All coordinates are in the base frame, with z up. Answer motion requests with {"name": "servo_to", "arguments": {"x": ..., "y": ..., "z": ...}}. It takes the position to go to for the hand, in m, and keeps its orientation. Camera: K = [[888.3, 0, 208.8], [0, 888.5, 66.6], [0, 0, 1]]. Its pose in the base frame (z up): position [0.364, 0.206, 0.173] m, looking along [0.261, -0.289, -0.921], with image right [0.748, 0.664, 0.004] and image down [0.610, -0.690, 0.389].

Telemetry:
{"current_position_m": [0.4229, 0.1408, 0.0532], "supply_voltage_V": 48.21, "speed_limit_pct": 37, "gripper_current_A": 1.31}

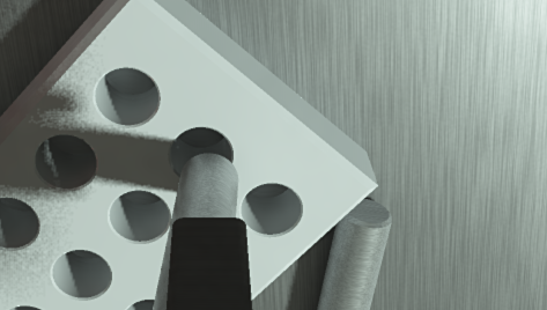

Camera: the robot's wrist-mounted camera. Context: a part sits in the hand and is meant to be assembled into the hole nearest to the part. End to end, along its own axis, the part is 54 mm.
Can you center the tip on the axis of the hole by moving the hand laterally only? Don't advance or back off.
{"name": "servo_to", "arguments": {"x": 0.4192, "y": 0.1424, "z": 0.0532}}
